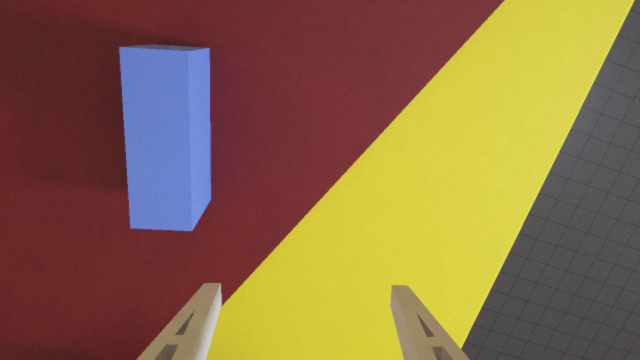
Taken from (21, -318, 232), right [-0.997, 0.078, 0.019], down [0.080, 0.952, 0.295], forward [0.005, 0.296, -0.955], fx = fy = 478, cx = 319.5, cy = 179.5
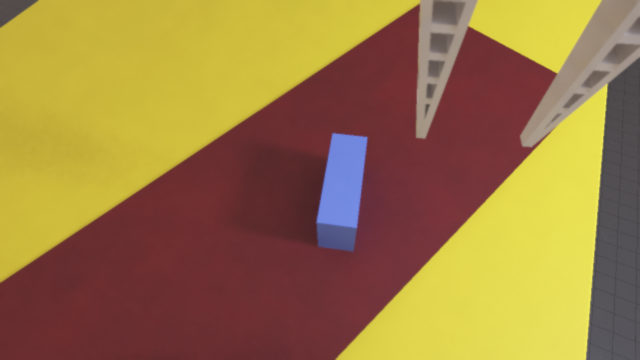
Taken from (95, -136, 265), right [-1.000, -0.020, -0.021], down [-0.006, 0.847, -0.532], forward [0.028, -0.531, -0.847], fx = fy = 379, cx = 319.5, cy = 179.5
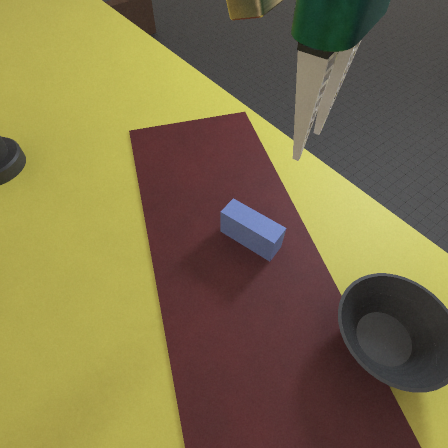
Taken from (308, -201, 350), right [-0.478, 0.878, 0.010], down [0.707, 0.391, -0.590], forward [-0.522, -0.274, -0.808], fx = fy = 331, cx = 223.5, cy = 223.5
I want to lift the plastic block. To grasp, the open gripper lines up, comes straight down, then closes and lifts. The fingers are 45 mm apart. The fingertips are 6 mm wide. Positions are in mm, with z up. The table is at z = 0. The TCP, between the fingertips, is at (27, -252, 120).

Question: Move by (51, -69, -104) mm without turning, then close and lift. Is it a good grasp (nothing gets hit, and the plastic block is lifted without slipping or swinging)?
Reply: No

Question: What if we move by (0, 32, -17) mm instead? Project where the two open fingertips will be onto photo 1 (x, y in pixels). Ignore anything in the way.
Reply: (244, 353) and (385, 354)

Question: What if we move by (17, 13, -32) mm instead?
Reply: (193, 280) and (326, 281)

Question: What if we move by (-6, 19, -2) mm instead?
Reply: (253, 349) and (413, 350)

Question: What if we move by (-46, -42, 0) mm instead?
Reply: (389, 123) and (576, 126)

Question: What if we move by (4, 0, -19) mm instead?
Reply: (218, 261) and (366, 263)

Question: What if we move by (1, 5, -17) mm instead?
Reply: (230, 278) and (379, 279)

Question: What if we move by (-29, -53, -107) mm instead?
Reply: (311, 58) and (412, 60)

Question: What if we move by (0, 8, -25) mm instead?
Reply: (238, 275) and (379, 277)
